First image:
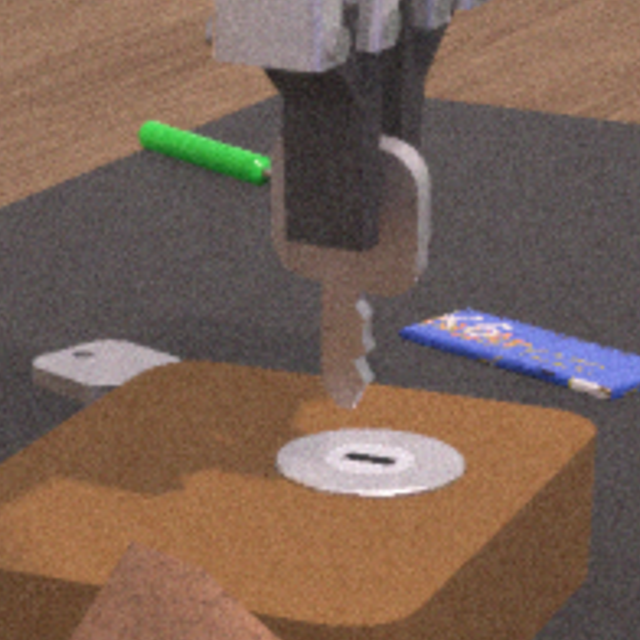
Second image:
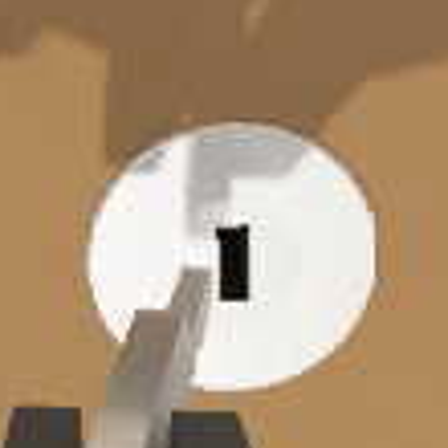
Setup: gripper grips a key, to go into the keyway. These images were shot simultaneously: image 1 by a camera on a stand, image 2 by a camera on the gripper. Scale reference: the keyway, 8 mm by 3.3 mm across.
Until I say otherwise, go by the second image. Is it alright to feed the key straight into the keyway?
No. Swing the key's rear end 13° right, pivoting on its tip. Turn it 5° counterclockwise, as seen from its rear end. Move the key 3.7 mm right and 2.7 mm farther from the camera. Then push it straight in.
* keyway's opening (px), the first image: [369, 459]
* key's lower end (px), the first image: [348, 403]
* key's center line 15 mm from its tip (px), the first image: [348, 315]
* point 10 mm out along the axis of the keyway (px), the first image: [371, 395]
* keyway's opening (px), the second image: [233, 263]
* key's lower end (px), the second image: [199, 287]
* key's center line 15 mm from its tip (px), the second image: [172, 372]
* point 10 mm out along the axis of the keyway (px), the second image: [244, 307]
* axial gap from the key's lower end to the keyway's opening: 9.7 mm
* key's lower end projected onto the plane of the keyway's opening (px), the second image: [191, 245]
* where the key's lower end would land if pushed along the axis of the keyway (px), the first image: [347, 465]
